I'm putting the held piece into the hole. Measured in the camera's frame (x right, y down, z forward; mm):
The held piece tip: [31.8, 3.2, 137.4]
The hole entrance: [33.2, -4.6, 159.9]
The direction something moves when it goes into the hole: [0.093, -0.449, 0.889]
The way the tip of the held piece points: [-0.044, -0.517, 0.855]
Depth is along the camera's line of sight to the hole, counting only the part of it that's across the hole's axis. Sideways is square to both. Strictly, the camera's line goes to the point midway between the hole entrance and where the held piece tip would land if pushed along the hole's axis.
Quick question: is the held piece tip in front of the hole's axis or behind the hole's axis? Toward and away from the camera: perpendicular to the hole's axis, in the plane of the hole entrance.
in front
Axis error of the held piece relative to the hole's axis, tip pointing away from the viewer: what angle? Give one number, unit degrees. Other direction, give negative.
-6
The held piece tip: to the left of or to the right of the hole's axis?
right
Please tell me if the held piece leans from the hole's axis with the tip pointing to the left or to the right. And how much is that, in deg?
left, 6°
